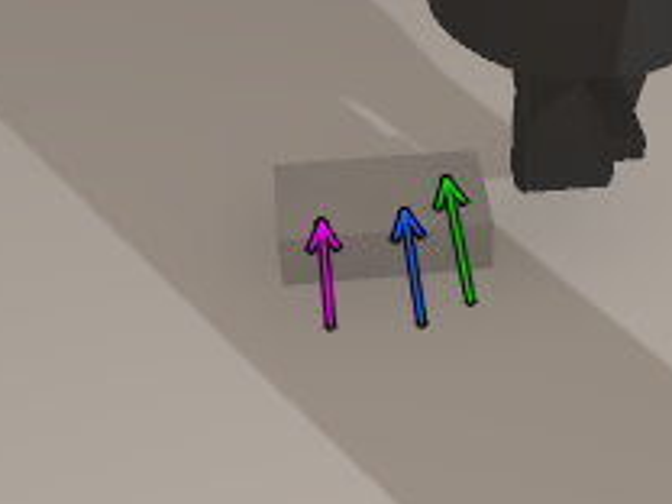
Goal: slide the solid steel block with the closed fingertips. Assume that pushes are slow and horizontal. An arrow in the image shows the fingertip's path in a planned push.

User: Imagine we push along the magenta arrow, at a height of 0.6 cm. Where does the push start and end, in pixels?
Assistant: From (330, 326) to (321, 222)

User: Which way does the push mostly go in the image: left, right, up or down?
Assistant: up

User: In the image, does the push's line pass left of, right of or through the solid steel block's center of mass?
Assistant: Left of it

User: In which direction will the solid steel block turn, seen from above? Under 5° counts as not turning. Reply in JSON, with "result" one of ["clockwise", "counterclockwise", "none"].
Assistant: {"result": "clockwise"}
